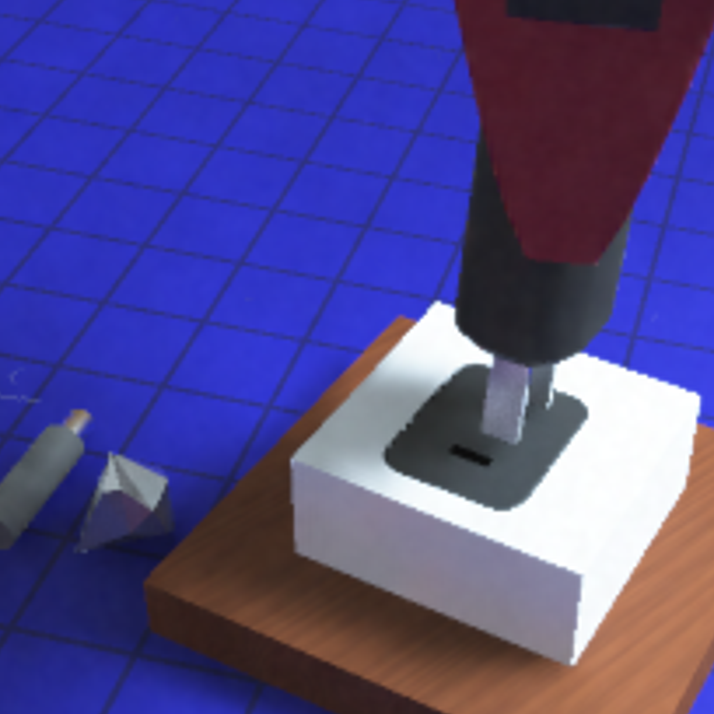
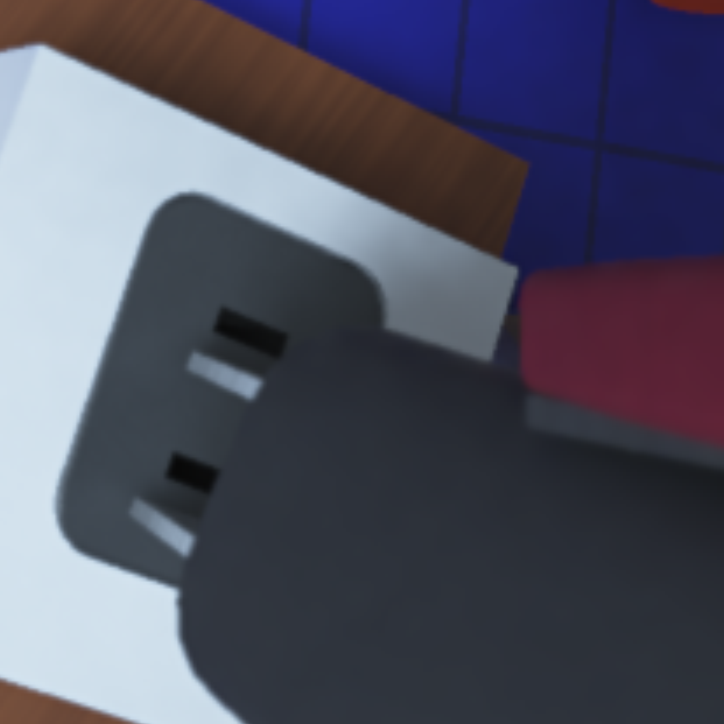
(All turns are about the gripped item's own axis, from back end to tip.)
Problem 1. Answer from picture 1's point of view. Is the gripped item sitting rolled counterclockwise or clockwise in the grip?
Clockwise
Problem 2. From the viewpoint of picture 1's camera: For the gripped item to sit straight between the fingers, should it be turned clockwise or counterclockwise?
Counterclockwise
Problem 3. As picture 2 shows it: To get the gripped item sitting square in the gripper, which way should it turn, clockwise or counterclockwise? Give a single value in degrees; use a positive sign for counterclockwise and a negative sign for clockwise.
+21
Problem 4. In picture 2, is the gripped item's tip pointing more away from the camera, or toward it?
Away
